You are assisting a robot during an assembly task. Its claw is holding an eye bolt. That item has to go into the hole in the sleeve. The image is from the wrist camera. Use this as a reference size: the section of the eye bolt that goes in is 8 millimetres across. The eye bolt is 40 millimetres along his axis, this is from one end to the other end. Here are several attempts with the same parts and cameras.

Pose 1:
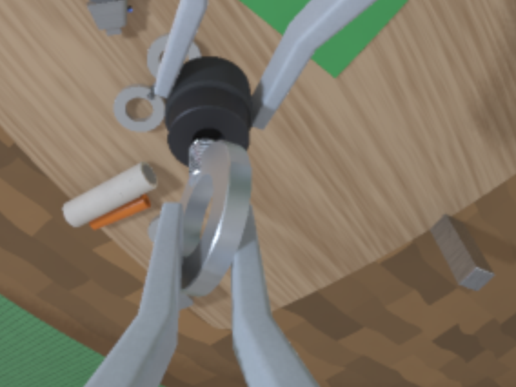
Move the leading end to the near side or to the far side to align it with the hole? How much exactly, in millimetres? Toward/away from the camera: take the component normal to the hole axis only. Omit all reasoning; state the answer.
1.6 mm to the near side
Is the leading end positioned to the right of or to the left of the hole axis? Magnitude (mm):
0.9 mm left
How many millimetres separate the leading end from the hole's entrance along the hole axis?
1.8 mm

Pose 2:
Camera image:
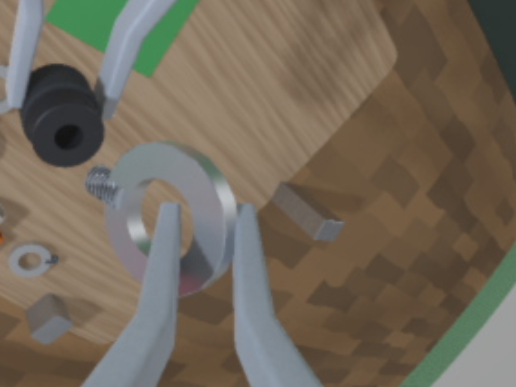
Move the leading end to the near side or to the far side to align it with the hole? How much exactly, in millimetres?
0.3 mm to the far side
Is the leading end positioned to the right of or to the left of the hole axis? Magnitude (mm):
2.4 mm right
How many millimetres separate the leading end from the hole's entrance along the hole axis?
21.0 mm

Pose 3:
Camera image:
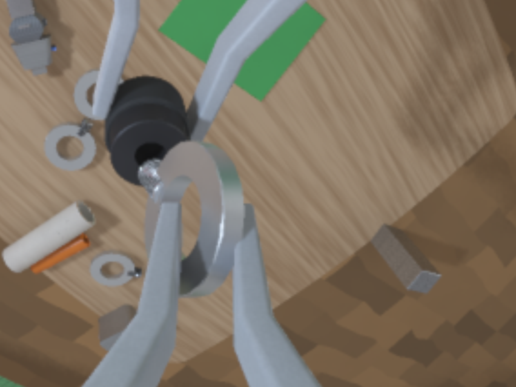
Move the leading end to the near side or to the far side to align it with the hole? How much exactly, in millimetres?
2.5 mm to the near side
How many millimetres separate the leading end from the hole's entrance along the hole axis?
3.9 mm

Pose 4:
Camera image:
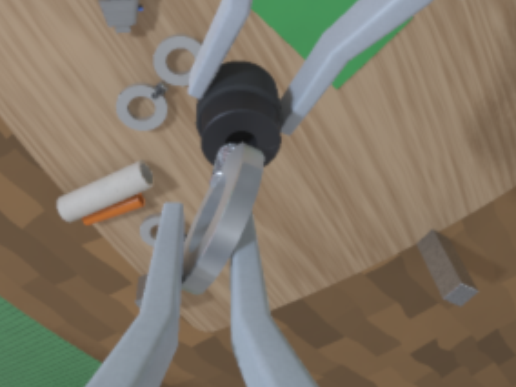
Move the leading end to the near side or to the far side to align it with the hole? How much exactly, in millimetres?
0.5 mm to the near side
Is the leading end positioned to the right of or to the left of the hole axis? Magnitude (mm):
2.1 mm left
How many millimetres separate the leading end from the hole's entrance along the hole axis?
4.2 mm
